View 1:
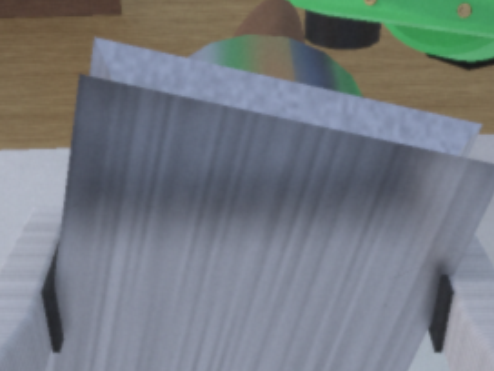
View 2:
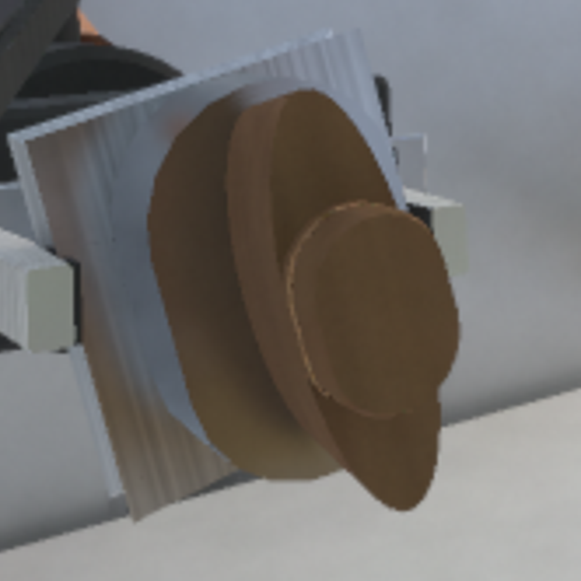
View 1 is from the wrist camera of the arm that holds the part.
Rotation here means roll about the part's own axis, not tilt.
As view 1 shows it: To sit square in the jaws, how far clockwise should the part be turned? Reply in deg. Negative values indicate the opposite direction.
-14
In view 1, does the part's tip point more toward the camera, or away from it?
Away
